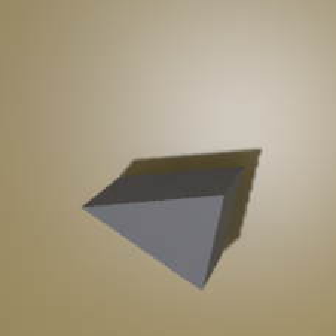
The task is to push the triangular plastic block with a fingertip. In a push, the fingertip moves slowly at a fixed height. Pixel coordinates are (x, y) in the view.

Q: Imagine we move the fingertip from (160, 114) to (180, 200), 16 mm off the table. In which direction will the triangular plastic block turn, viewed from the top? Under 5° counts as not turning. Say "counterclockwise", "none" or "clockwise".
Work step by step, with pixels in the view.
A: In the view, it goes mostly down.
The center of mass is at (183, 215).
The push's line passes through the center of mass.
Pushing down, through the center of mass, slides it with almost no turn.
Answer: none
